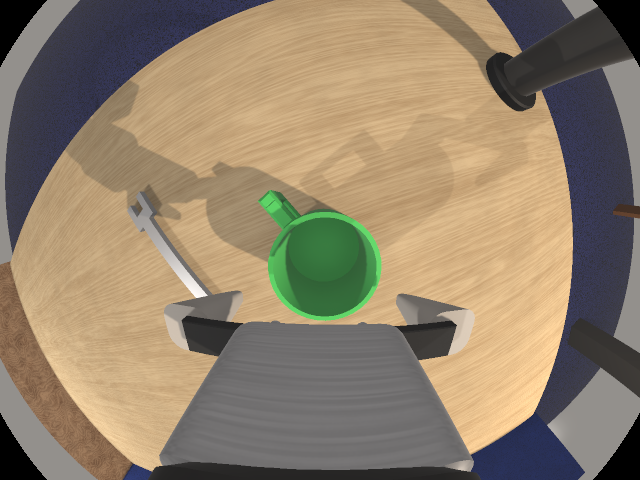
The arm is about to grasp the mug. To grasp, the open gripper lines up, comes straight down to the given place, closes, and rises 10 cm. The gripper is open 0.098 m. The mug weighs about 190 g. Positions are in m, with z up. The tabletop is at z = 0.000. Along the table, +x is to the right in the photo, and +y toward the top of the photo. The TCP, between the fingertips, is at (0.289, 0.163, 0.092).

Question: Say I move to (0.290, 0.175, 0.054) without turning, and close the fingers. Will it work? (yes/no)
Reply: yes
